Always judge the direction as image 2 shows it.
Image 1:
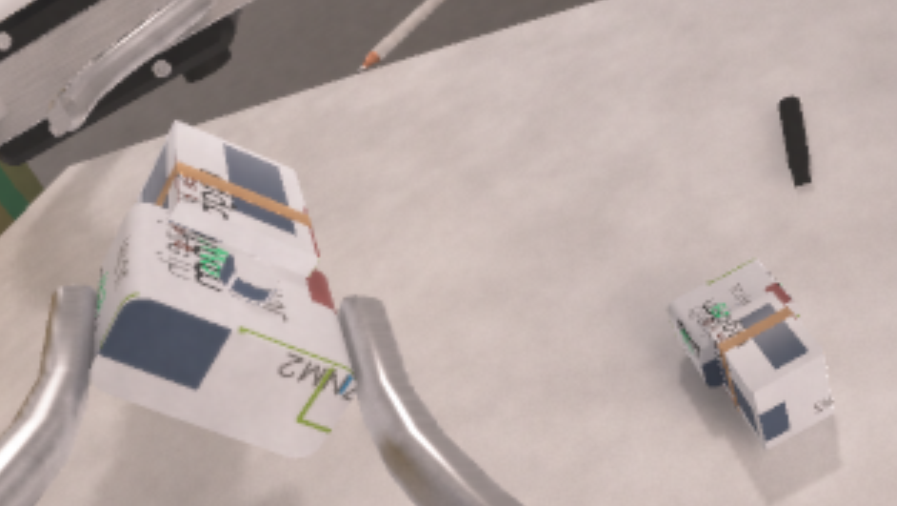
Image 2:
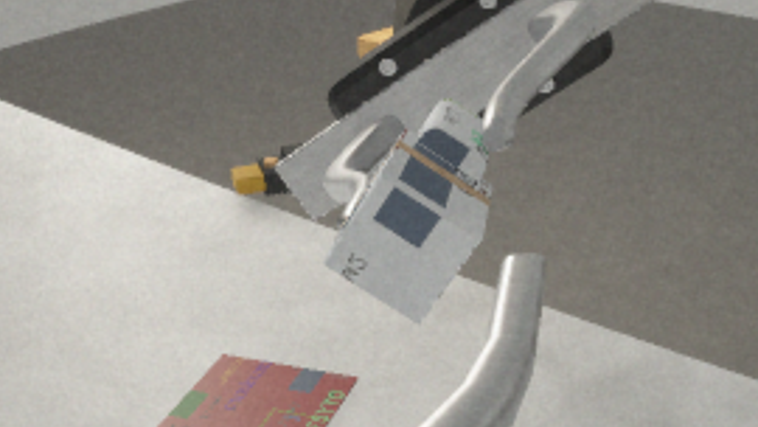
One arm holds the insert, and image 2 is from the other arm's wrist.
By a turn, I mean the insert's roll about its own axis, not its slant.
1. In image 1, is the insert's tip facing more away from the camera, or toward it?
Away
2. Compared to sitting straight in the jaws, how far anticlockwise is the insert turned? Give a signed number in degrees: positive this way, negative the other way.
+21
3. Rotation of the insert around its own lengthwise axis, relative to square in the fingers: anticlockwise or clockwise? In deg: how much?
21° anticlockwise
